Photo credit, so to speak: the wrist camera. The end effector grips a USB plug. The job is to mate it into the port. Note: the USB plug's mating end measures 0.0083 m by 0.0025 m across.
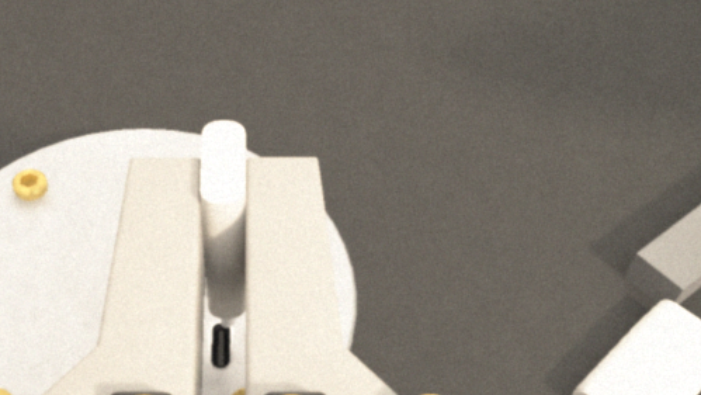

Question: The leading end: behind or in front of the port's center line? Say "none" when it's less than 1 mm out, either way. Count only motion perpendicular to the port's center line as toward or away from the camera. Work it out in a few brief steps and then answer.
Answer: Leading end at (228, 306), port at (220, 345)
Gap along the axis ≈ 6.5 mm
Pushed straight in, it lands at (229, 329)
Its miss has a component of 15.3 px away from the viewer
Scale that way ≈ 5.11 px/mm
Offset = 15.3 / 5.11 = 3.0 mm
Answer: behind

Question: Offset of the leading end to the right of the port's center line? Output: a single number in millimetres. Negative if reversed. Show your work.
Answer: Leading end at (228, 306), port at (220, 345)
Gap along the axis ≈ 6.5 mm
Pushed straight in, it lands at (229, 329)
Its miss has a component of 9.2 px to the right
Scale that way ≈ 6.1 px/mm
Offset = 9.2 / 6.1 = 1.5 mm
Answer: 1.5

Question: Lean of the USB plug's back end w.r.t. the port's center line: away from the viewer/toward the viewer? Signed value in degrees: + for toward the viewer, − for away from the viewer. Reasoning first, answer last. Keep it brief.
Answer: If it were straight, the USB plug would be seen about 35° from end-on
It's seen about 35° from end-on
Its back end leans 35 - 35 = 0°
Answer: 0

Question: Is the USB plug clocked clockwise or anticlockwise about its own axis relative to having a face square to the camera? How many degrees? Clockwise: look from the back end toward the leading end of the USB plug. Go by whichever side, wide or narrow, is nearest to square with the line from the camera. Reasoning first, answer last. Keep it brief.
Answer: Across its leading end, its midline runs from (220, 306) to (236, 306)
Square to the camera, that would run from (220, 307) to (236, 306)
So it's rolled about 2° clockwise
Answer: clockwise, 2°
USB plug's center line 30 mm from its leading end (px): (223, 176)
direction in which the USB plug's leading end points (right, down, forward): [0.00, 0.52, 0.86]
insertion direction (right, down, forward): [0.00, 0.52, 0.86]
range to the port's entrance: 15.6 cm
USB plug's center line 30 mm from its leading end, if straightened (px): (223, 176)
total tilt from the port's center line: 0°
